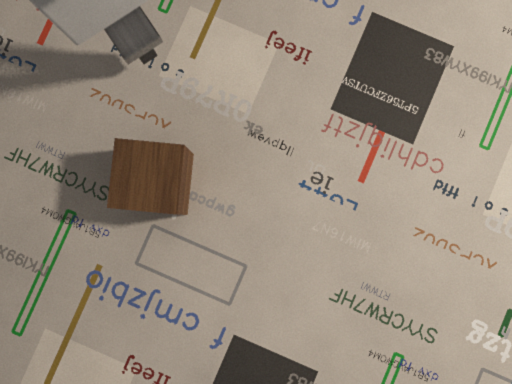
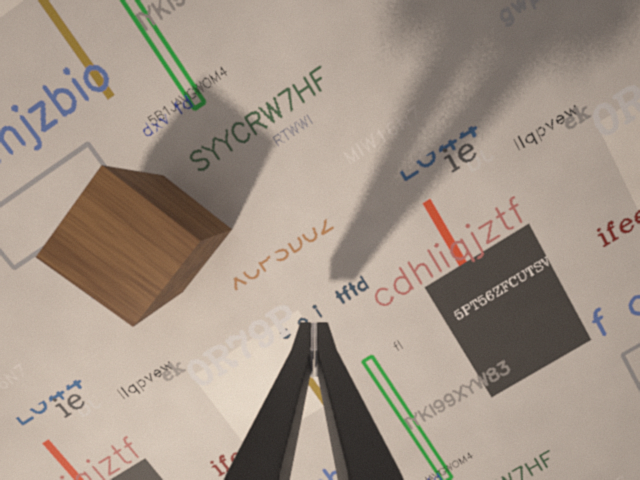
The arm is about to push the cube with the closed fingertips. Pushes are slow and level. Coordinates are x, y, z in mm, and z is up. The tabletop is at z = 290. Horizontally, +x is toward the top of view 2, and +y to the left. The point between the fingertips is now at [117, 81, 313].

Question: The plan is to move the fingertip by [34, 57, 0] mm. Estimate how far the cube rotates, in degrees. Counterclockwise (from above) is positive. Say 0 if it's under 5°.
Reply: 0

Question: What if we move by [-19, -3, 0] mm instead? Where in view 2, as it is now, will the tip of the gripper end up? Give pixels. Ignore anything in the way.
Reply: [321, 375]
